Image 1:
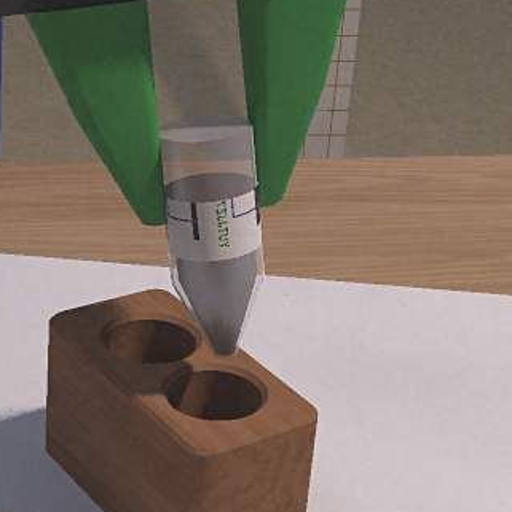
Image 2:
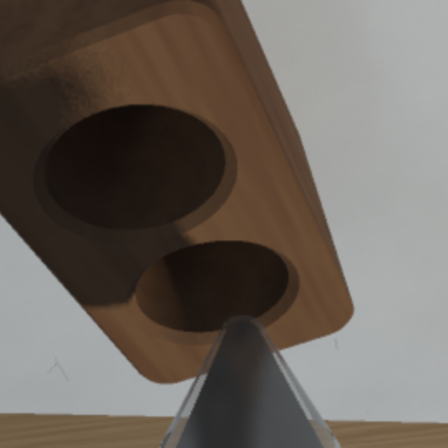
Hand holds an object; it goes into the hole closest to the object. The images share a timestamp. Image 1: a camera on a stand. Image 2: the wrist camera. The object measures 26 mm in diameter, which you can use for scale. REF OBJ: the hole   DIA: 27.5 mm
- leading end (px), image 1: [225, 354]
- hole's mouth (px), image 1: [214, 390]
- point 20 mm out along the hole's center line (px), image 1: [220, 329]
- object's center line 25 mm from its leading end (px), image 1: [217, 272]
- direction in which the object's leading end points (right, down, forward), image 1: [0.06, 0.95, 0.31]
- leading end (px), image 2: [242, 328]
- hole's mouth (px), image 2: [214, 296]
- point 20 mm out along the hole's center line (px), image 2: [232, 405]
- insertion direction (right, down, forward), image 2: [-0.12, -0.62, 0.78]
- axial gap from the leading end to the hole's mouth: 9 mm
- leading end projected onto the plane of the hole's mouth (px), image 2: [233, 280]
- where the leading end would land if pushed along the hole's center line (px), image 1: [222, 382]
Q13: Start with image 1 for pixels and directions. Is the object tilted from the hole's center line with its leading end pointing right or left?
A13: right
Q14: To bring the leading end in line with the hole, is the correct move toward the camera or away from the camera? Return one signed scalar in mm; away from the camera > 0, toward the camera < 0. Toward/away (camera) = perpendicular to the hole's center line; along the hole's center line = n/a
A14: -5
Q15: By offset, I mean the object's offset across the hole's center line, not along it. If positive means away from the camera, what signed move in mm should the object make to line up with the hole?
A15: -5 mm
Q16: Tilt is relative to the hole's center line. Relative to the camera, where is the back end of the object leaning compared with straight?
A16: Away from the camera
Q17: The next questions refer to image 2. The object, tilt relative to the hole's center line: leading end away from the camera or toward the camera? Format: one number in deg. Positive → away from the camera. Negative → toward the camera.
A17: +9
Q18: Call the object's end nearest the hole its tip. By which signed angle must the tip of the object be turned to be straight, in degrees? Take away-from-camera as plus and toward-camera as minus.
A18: -9°
